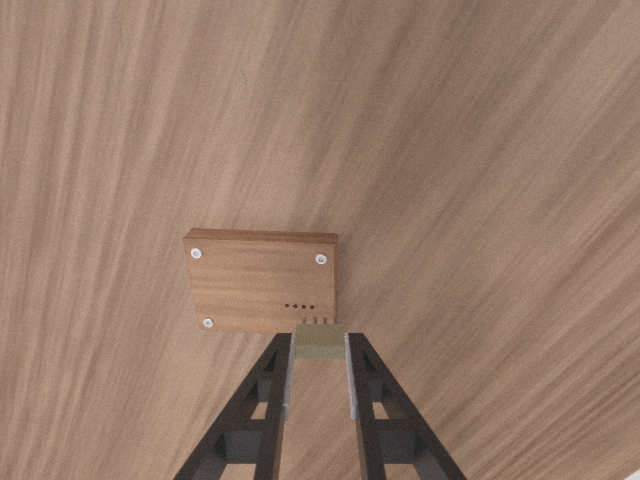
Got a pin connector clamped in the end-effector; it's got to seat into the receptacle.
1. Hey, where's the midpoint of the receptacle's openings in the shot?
[299, 306]

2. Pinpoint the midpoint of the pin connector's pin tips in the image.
[319, 318]

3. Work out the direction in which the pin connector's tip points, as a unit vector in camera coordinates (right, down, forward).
[0.00, -0.33, 0.94]

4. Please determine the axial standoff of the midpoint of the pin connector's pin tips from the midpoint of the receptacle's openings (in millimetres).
23.5 mm

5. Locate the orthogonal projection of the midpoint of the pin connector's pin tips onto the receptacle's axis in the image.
[289, 345]

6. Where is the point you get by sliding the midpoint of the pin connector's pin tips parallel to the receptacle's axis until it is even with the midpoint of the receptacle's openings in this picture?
[326, 281]

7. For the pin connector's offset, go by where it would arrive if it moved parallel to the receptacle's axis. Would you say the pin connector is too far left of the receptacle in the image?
No

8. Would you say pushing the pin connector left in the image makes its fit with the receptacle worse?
No

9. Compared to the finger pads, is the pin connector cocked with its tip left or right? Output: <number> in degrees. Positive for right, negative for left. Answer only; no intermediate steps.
0

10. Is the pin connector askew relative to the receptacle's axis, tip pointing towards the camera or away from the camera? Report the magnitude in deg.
away, 8 deg

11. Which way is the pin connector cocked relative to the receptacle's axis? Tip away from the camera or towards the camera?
away

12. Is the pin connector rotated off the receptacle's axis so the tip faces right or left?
left

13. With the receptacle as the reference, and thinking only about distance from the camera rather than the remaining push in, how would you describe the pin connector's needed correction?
Further from the camera
